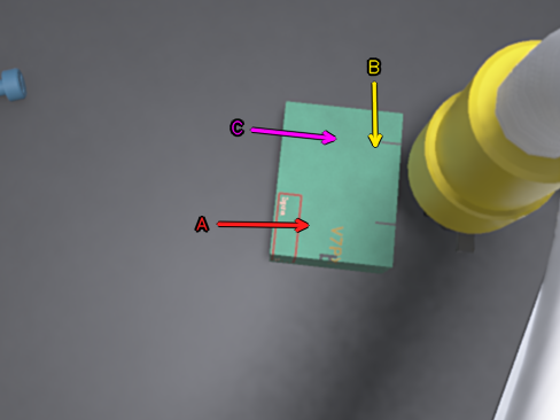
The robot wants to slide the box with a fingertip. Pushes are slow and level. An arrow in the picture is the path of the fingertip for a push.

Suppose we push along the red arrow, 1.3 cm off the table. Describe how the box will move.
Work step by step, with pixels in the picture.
The push goes from (219, 224) to (306, 225).
In the picture, it goes mostly right.
The center of mass is at (334, 189).
The push's line passes below the center of mass.
Pushing right, below the center of mass, turns it counterclockwise.
Answer: It slides, and turns counterclockwise by about 10° (seen from above).
